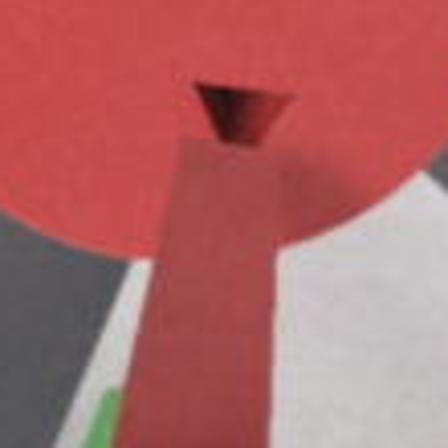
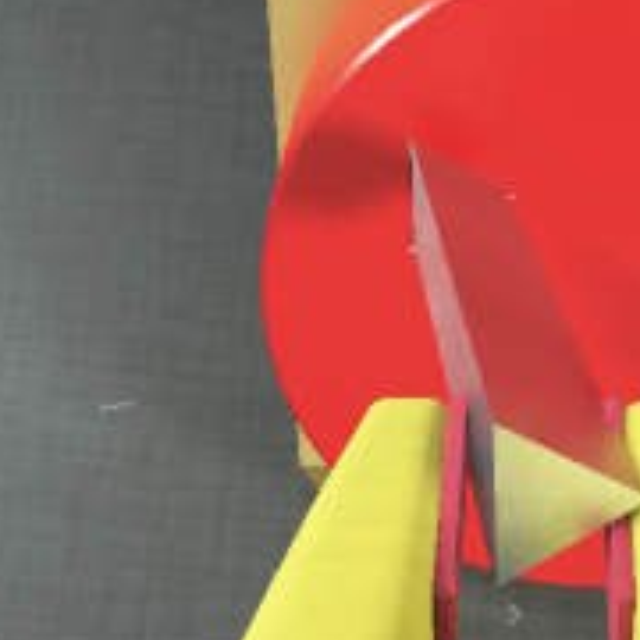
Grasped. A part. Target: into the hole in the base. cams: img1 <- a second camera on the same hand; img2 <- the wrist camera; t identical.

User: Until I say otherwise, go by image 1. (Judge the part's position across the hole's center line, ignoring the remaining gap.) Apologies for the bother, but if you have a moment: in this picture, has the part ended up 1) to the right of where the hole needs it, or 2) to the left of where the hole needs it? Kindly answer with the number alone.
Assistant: 2

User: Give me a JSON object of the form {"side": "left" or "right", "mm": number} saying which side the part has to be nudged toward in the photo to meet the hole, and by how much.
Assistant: {"side": "right", "mm": 3}

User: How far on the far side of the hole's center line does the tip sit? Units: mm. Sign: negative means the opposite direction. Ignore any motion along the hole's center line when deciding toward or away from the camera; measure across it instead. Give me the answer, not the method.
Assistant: 3

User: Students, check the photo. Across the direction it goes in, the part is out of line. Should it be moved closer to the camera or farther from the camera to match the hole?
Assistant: Closer

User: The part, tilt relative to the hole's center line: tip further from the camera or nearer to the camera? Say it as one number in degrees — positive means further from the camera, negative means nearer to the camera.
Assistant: -1
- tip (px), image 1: [228, 171]
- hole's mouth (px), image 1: [241, 118]
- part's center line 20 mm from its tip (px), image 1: [216, 261]
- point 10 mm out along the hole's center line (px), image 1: [249, 150]
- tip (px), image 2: [443, 191]
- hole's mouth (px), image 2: [444, 197]
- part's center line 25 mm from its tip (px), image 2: [464, 255]
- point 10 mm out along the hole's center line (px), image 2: [444, 230]
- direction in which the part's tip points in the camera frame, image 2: [-0.11, -0.37, 0.92]
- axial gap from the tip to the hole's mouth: 8 mm
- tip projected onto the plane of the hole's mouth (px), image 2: [443, 164]
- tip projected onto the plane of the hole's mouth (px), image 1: [223, 143]

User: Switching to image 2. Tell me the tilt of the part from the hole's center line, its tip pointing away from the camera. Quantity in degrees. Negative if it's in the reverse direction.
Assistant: 7

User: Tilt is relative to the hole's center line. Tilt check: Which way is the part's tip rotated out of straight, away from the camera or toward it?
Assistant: The tip is rotated 7° away from the camera.

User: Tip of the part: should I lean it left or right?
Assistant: Right.

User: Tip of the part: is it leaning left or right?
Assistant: Left.
